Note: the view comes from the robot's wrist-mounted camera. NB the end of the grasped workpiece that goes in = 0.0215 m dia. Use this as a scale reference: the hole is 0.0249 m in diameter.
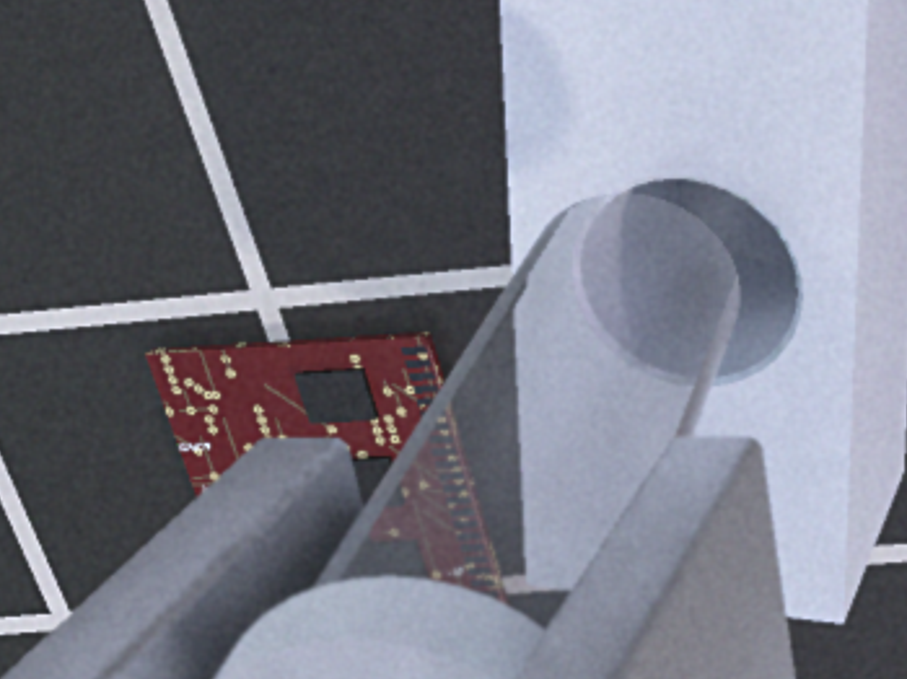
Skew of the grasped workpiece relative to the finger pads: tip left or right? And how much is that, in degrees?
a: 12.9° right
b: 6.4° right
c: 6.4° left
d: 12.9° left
c
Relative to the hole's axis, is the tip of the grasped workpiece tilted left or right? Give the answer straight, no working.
Left
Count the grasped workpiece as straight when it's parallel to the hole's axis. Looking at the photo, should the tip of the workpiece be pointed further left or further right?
It should be pointed further right.
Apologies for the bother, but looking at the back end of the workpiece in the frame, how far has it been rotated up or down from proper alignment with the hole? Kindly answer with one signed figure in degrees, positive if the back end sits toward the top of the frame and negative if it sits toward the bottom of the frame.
-1.8°
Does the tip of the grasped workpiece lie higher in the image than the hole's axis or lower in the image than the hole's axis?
Higher
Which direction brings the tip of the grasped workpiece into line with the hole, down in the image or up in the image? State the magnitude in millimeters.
Down, 7.2 mm
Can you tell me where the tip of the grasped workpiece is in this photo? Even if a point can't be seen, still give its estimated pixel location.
(636, 284)
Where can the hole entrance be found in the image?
(687, 283)
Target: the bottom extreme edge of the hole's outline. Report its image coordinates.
(699, 380)
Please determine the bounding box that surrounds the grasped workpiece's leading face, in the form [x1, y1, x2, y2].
[540, 199, 730, 365]
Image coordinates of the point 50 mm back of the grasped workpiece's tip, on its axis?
(499, 560)
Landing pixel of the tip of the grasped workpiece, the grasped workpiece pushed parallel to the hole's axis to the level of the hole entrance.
(684, 224)
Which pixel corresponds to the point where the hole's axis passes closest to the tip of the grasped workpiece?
(639, 346)
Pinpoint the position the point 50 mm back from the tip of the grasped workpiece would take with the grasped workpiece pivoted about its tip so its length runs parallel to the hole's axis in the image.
(424, 544)
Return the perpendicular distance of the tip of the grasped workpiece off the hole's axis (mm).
7.3 mm
